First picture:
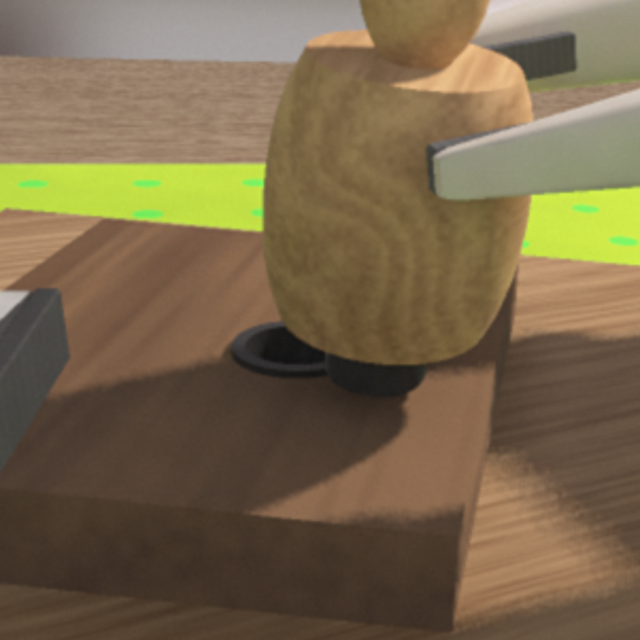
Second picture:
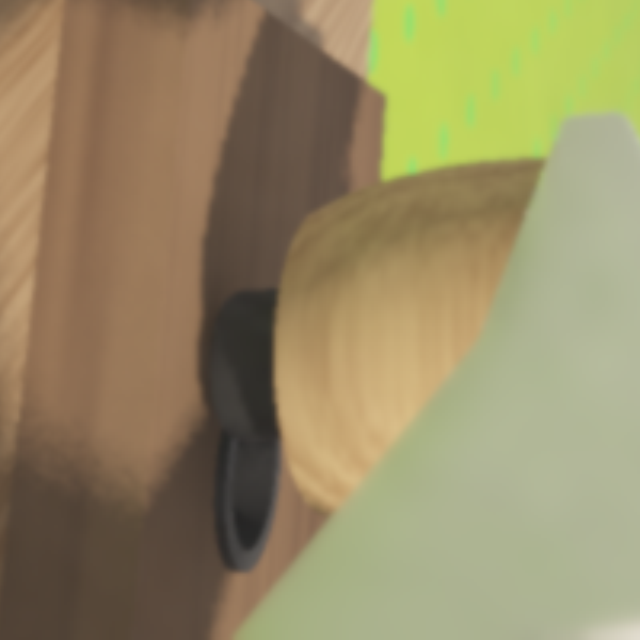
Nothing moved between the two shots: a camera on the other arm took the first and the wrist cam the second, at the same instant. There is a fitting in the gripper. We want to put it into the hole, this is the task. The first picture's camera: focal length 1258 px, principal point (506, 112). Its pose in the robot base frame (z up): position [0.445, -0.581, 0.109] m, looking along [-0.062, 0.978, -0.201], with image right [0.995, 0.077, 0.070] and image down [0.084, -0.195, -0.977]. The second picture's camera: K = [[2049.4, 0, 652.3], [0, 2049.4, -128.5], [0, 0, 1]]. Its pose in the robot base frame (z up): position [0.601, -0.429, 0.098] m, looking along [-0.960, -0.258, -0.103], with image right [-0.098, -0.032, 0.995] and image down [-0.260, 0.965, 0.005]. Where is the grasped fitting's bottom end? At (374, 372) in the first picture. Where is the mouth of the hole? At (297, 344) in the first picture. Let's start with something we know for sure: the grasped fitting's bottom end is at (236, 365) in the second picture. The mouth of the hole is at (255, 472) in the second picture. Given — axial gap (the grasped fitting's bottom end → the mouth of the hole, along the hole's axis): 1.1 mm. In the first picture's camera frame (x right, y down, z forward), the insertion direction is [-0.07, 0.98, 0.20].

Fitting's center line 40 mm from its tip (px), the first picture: (413, 72)
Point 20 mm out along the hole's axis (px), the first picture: (303, 202)
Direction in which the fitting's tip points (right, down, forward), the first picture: [-0.14, 0.95, 0.29]
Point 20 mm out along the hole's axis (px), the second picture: (469, 480)
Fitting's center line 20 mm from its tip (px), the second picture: (457, 352)
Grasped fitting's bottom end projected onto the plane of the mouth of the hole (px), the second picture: (224, 365)
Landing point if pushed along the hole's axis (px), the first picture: (374, 380)

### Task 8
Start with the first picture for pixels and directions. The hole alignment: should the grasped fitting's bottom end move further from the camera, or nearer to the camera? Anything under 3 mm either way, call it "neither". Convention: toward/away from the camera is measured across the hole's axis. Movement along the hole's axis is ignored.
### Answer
Further

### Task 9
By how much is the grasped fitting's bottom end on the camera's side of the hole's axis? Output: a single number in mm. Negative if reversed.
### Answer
+11.4

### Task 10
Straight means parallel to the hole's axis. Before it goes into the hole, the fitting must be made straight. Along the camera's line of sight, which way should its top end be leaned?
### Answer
Away from the camera

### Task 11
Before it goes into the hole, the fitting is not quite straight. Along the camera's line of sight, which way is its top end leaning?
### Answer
Toward the camera

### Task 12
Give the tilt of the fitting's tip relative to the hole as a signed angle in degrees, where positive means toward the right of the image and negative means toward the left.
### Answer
-4°

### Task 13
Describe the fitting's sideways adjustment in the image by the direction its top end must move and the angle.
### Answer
Left, 4°

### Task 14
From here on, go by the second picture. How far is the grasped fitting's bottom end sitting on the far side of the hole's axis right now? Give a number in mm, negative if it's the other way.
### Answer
-12.2
